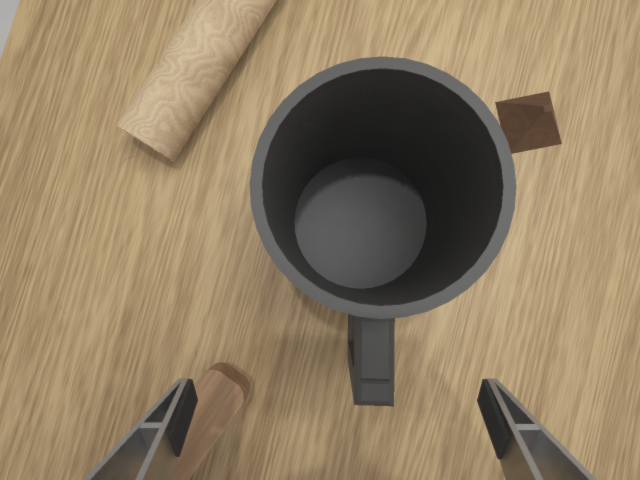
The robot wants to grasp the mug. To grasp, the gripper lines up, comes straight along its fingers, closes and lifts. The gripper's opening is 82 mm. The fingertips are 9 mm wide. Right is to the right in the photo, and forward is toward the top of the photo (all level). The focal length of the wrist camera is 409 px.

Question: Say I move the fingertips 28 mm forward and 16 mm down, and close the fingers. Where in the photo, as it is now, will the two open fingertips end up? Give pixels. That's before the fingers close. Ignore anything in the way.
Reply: (213, 290) and (460, 289)

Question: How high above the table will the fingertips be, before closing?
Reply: 73 mm

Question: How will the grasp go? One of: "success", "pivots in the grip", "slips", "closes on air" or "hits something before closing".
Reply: success

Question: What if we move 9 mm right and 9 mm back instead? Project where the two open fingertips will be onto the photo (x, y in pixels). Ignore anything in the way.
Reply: (227, 421) and (514, 423)

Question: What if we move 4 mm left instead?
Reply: (183, 389) and (466, 389)

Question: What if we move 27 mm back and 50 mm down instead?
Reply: (235, 419) and (437, 420)

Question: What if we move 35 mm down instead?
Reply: (226, 361) and (446, 361)

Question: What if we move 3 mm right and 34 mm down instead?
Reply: (233, 362) and (454, 362)

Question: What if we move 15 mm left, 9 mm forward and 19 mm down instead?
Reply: (171, 346) and (412, 345)

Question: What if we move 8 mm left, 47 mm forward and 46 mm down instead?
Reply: (215, 240) and (415, 238)
